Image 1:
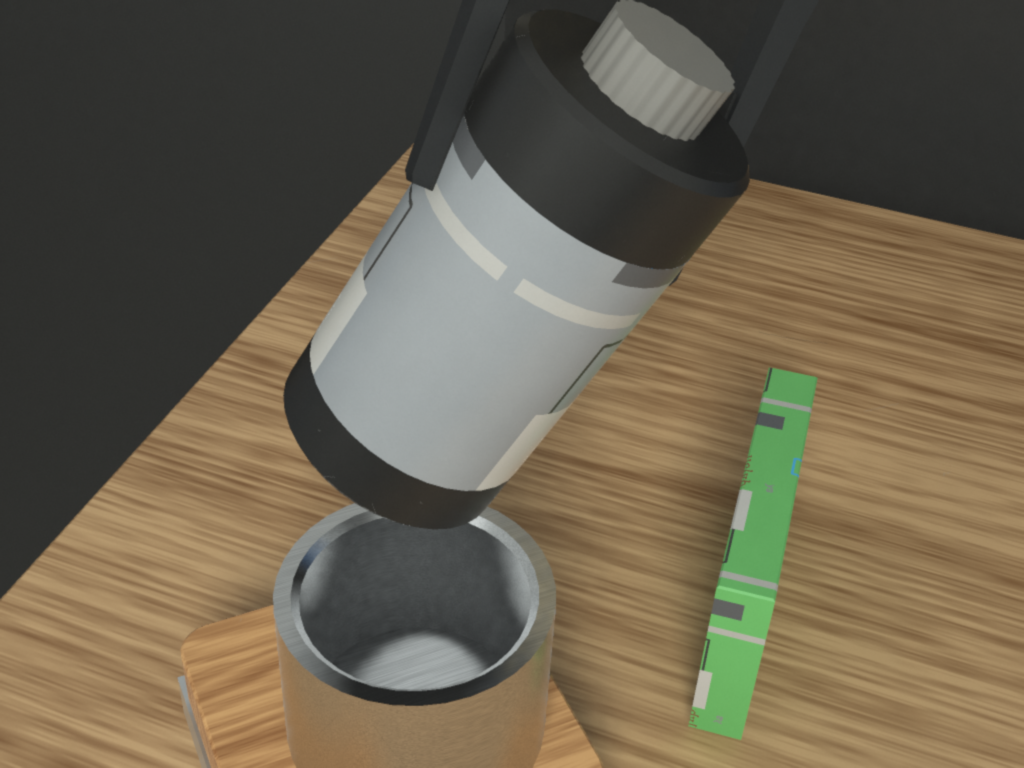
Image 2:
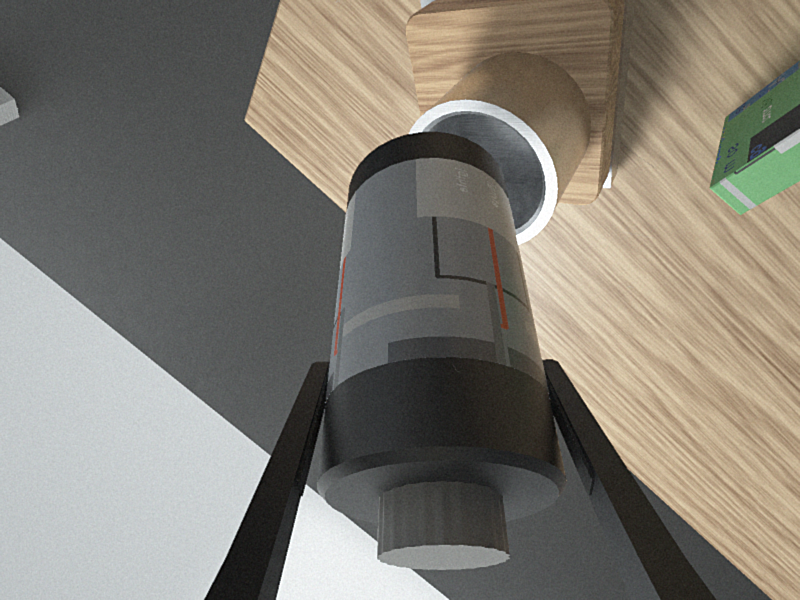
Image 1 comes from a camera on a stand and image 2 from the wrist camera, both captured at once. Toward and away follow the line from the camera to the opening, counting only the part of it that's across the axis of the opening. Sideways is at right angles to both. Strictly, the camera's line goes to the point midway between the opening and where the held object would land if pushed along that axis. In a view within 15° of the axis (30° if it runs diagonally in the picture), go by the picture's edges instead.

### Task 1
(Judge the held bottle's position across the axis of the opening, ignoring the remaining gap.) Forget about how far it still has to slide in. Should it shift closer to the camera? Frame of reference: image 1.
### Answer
Yes
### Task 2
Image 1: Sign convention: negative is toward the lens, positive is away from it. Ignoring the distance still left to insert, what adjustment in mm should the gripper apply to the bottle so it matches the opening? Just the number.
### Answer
-14.1
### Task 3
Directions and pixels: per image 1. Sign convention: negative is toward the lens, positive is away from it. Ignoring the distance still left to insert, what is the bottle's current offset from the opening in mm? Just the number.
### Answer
14.1
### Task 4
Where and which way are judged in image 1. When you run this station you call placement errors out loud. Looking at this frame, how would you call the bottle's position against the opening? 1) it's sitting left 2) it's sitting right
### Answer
1
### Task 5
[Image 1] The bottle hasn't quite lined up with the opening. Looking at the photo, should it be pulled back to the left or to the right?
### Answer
It should be pulled back to the right.
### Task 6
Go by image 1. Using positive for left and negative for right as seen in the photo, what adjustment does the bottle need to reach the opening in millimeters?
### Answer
-6.2 mm
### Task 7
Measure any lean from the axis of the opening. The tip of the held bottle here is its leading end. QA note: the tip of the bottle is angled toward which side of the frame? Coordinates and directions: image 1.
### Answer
Left
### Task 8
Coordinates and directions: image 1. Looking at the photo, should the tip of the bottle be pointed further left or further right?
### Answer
It should be pointed further right.
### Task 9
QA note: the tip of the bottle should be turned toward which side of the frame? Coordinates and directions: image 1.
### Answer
Right
